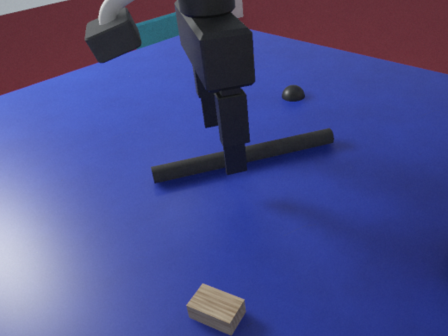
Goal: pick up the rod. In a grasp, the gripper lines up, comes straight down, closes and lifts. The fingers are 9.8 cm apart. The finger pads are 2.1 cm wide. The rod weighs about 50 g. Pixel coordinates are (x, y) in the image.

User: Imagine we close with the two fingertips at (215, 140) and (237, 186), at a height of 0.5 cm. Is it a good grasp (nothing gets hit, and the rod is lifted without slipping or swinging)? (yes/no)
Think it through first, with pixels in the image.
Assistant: Way in: clear.
The fingers overlap it by 1.3 cm from their tips.
Width at the pads: 1.8 cm
Once gripped, the pads press on it head-on.
Weight: about 50 g
Center of mass: (246, 154), 2.4 cm horizontally from the middle of where it's gripped
The pads can hold that.
Answer: yes
